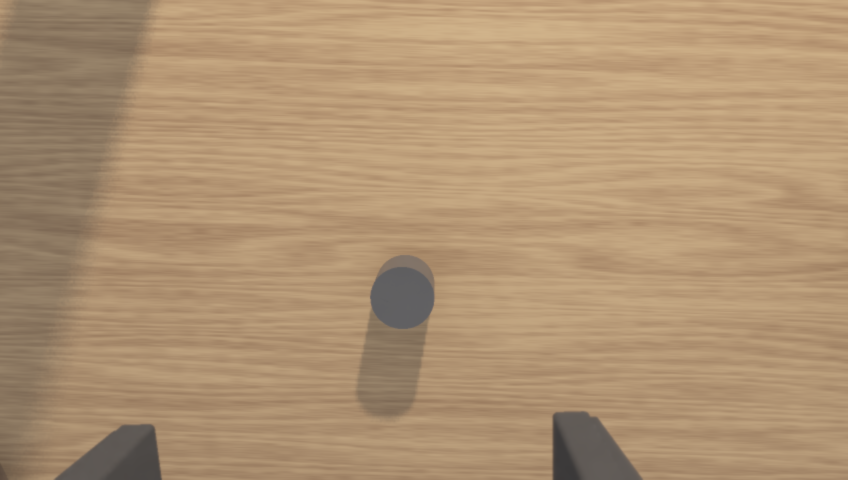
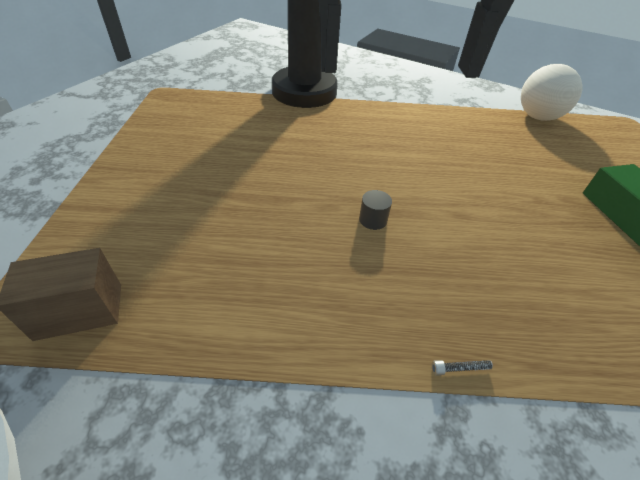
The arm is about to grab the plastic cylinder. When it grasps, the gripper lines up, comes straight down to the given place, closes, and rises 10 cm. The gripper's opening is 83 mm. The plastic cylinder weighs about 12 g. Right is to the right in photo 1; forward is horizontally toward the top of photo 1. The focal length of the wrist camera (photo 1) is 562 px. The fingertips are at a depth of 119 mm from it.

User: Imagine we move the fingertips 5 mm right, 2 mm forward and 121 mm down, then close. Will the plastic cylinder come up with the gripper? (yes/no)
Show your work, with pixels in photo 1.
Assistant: Open fingertips: (309, 299) and (504, 293)
Their height above the table: 17 mm
Way in: clear.
The fingers overlap it by 7 mm from their tips.
Width at the pads: 25 mm
Once gripped, the pads press on it head-on.
Weight: about 12 g
Center of mass: (403, 290), 1 mm horizontally from the middle of where it's gripped
The pads can hold that.
Answer: yes

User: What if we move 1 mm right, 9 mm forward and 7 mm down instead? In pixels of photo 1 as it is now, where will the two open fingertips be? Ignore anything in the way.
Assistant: (176, 408) and (549, 397)

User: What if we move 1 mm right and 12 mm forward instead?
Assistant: (159, 414) and (556, 402)
